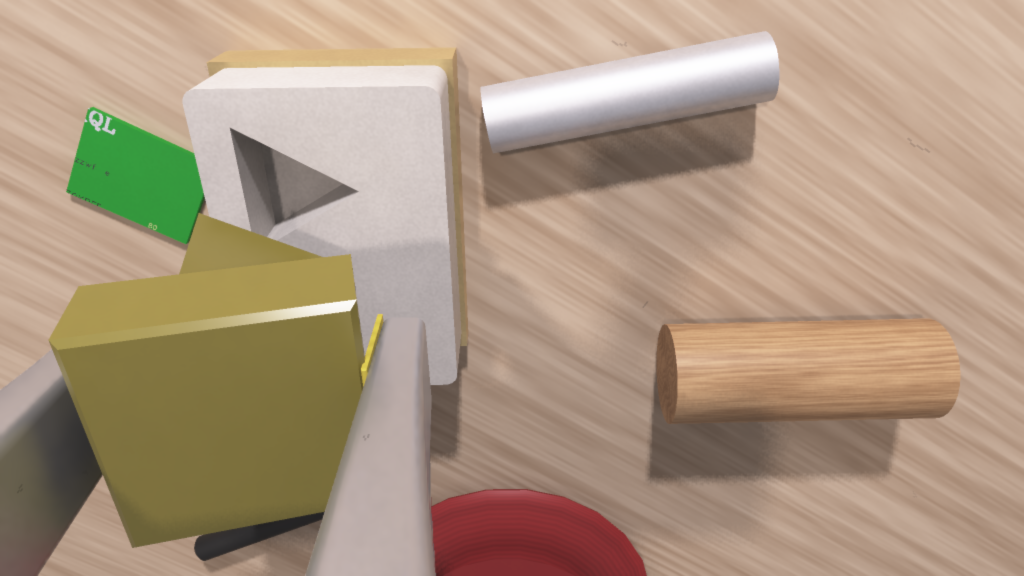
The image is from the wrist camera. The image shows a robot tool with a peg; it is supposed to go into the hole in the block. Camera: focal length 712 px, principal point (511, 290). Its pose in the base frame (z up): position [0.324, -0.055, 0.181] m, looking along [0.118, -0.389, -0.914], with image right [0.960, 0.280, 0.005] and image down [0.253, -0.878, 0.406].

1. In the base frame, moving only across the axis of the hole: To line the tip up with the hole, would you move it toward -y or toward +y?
+y

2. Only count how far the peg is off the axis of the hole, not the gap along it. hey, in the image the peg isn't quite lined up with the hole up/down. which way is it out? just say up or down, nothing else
down

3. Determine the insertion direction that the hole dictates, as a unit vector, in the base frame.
[-0.03, 0.09, -1.00]

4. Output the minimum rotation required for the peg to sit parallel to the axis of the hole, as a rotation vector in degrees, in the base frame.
[3, -13, -1]

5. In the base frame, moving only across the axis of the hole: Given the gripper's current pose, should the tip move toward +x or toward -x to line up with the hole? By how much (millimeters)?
-x, 1 mm

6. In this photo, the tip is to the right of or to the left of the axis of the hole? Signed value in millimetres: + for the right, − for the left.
-2

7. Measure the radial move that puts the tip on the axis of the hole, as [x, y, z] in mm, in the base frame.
[-1.1, 10.1, 0.9]

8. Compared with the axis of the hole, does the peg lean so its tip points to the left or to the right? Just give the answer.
left

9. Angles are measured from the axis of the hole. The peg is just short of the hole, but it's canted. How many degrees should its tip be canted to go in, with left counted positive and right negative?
-14°
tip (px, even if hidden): (257, 270)
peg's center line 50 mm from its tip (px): (238, 430)
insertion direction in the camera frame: [-0.01, -0.49, 0.87]
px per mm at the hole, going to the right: 4.6
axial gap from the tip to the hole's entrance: 17 mm
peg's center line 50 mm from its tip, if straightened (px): (149, 434)
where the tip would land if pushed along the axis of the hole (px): (280, 234)
